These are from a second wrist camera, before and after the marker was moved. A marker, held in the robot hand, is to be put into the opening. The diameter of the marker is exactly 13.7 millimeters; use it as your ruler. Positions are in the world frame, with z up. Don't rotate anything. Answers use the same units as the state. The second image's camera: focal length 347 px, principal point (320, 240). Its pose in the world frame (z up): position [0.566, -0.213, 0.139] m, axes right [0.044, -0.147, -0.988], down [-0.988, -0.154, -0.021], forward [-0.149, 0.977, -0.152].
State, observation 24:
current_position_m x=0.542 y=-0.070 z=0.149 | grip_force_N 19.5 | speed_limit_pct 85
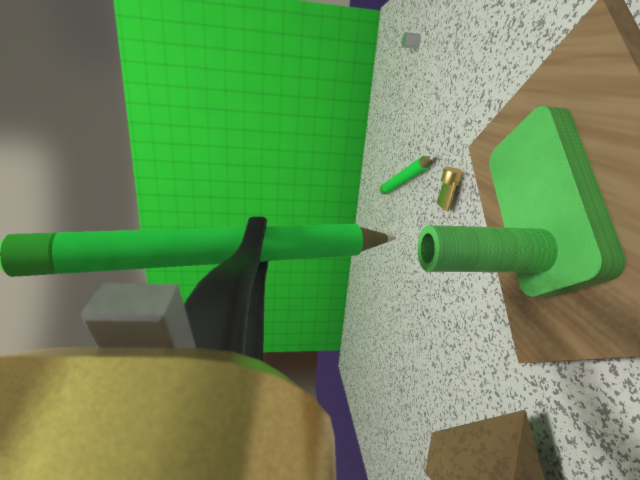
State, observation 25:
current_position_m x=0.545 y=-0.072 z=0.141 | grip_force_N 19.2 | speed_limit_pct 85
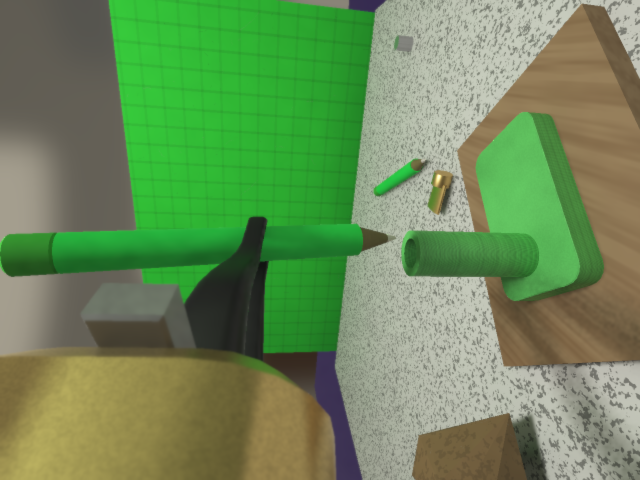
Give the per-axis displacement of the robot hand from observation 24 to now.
x=0.003 y=-0.002 z=-0.008

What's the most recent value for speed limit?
85%
